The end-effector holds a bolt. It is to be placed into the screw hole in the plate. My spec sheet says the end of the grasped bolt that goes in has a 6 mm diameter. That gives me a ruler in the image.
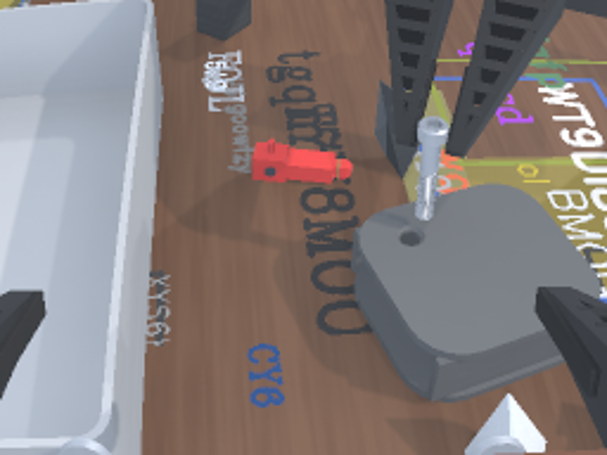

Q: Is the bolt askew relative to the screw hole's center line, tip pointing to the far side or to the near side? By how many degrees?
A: 1° to the near side
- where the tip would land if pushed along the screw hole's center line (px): (421, 228)
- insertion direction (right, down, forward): [-0.02, 0.65, 0.76]
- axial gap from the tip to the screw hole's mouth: 6 mm
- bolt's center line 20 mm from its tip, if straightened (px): (431, 168)
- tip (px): (424, 215)
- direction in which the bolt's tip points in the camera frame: [0.02, 0.66, 0.75]
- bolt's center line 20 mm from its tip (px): (429, 167)

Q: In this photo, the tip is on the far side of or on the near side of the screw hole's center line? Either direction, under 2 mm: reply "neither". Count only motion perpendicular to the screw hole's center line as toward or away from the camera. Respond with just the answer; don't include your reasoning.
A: far side

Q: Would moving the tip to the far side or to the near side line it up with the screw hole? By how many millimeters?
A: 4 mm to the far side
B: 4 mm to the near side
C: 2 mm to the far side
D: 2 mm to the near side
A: B
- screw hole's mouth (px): (410, 235)

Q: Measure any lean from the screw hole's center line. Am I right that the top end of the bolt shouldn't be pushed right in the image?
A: No

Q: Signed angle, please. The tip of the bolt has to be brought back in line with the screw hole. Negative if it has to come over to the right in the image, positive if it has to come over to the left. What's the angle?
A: 2°
